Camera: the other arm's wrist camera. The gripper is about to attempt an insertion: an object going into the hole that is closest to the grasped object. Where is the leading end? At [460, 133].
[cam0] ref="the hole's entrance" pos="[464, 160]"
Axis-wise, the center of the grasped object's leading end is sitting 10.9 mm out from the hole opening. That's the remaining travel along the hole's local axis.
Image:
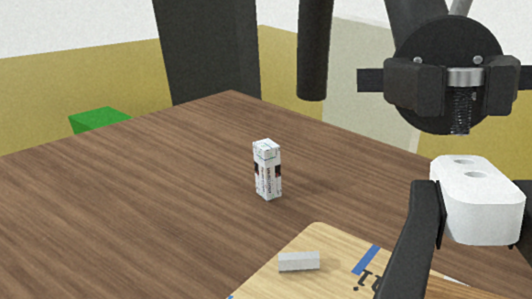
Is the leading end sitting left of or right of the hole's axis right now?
Left
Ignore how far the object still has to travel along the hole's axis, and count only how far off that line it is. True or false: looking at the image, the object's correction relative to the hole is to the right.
True
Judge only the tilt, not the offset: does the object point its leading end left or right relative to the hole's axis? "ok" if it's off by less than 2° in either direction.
ok
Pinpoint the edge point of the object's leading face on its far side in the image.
[460, 132]
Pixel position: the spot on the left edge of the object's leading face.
[450, 133]
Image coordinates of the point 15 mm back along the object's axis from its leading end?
[462, 96]
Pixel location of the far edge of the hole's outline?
[464, 158]
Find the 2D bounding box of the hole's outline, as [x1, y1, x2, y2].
[454, 158, 475, 163]
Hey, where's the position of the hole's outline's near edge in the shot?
[464, 163]
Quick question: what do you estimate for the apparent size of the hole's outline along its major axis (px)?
21
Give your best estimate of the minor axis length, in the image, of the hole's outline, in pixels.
5
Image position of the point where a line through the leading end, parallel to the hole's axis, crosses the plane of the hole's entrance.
[457, 159]
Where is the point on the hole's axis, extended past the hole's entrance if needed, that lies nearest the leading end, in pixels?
[467, 135]
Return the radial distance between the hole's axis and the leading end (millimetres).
3
